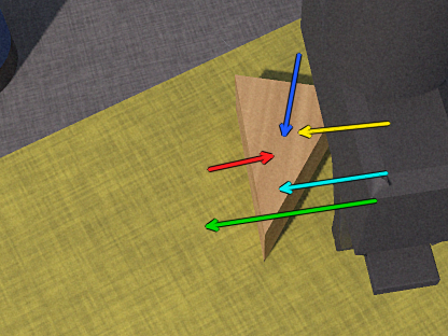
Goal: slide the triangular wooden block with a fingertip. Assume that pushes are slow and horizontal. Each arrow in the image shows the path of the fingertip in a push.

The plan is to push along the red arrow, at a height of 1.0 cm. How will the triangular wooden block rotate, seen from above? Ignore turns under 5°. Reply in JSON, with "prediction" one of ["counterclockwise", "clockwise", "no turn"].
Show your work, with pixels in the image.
The push goes from (209, 169) to (271, 156).
In the image, it goes mostly right.
The center of mass is at (281, 147). Projected to the push's height, it's at (281, 153).
The push's line passes through the center of mass.
Pushing right, through the center of mass, slides it with almost no turn.
Answer: {"prediction": "no turn"}
